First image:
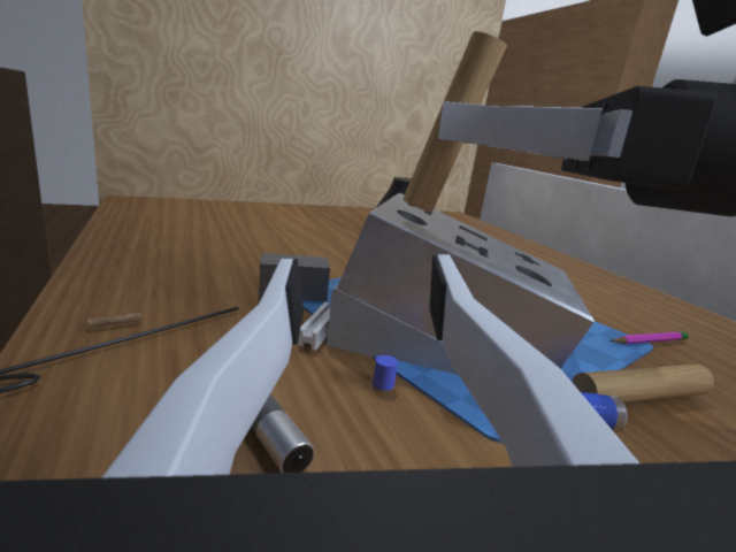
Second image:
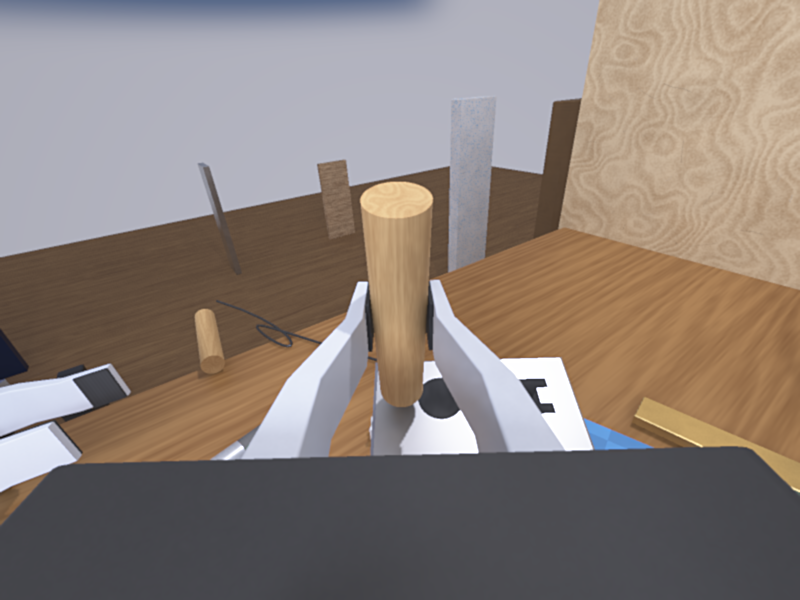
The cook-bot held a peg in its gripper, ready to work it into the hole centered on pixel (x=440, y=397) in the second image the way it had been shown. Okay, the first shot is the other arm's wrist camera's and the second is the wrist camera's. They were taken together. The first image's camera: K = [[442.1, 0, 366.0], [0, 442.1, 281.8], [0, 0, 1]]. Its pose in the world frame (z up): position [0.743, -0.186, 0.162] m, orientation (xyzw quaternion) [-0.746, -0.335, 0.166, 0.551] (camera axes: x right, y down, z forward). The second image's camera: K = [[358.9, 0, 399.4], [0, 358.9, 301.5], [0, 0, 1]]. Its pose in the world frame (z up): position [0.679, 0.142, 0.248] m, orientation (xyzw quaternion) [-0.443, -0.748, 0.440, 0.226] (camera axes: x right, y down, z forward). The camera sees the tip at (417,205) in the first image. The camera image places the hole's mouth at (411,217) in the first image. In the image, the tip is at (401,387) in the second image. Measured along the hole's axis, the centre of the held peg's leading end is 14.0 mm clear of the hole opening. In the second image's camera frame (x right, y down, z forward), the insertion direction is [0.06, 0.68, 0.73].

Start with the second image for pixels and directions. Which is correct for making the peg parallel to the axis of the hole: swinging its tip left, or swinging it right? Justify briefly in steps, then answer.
Tip at (401,387)
50 mm back along its center line: (399,325)
If it were straight, that would be at (395,328)
The difference has a component of 4.4 px right
At about 2.33 px/mm, that's 4.4 / 2.33 = 1.9 mm
Its back end leans asin(1.9 / 50) = 2° that way, so its tip points left
=> right
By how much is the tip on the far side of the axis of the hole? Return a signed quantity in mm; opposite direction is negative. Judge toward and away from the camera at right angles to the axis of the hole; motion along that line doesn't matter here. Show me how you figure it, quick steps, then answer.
The second image: tip at (401,387), hole at (440,397)
The first image: tip at (417,205), hole at (411,217)
Let g be the gap along the axis, d the offset away from the second image's camera, and s the offset to the right in the second image
s ≈ -21.0 mm
In the second image it looks 3.3 mm out along the axis: 0.47 g + 0.88 d + 0.09 s = 3.3
In the first image it looks 9.3 mm out along the axis: 0.98 g + 0.02 d + 0.21 s = 9.3
Solving: g = 14.0 mm, d = -1.6 mm
=> -1.6
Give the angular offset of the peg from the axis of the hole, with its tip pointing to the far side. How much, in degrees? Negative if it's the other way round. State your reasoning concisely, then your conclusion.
If it were straight, the peg would be seen about 30° from end-on
It's seen about 32° from end-on
Its back end leans 32 - 30 = 2° to the far side, so its tip points to the near side
=> -2
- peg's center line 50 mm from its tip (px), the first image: (448,134)
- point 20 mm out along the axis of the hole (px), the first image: (423,193)
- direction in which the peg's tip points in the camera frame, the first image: [-0.36, 0.87, 0.34]
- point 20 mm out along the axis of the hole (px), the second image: (441,378)
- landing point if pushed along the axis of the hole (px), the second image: (402,400)
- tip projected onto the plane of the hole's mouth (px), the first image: (409,223)
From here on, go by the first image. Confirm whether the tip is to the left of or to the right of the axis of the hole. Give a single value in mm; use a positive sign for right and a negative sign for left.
-0.1
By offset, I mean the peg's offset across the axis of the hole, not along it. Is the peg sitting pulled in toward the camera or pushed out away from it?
Pulled in toward the camera, 21.0 mm.
